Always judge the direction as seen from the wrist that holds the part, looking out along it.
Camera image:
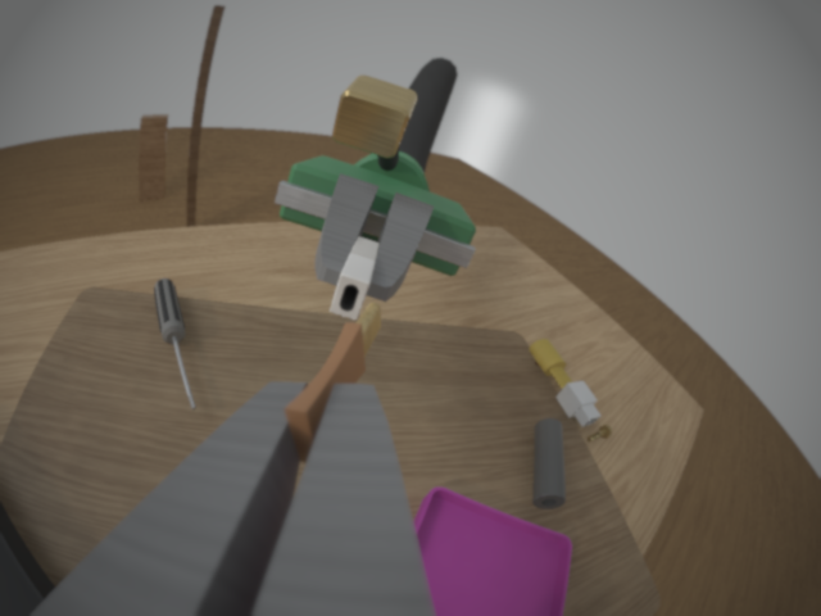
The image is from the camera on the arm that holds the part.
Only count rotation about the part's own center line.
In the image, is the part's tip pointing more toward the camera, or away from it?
Away
